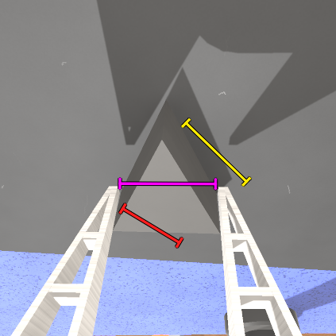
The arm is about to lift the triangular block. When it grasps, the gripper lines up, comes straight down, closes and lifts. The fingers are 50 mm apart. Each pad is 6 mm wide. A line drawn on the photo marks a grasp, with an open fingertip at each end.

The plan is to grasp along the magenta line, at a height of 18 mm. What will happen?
It's held firmly, and lifts cleanly.
